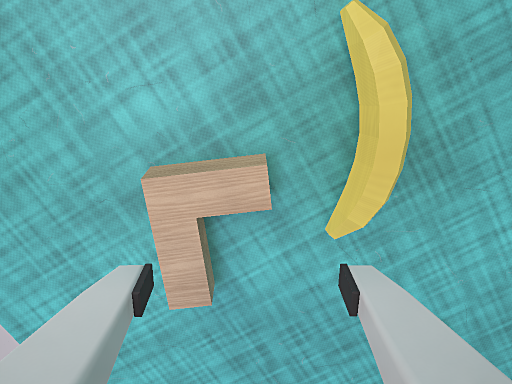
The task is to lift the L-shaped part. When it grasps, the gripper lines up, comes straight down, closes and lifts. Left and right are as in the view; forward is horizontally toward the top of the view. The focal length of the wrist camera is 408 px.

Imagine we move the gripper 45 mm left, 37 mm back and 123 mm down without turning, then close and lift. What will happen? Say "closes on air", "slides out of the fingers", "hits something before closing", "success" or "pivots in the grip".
success
